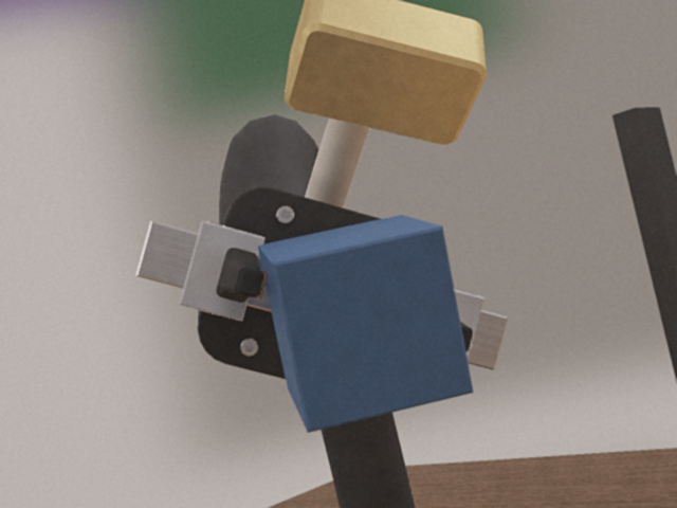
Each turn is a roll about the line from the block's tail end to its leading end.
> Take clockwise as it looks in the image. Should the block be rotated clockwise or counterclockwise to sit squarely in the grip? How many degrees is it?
Clockwise, 27 degrees
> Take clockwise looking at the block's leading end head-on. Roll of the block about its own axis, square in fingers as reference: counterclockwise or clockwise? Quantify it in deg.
Counterclockwise, 27 degrees
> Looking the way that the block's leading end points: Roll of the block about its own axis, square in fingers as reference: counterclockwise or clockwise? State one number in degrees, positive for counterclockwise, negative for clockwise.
-27
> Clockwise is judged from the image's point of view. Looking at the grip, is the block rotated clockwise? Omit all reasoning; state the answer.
No
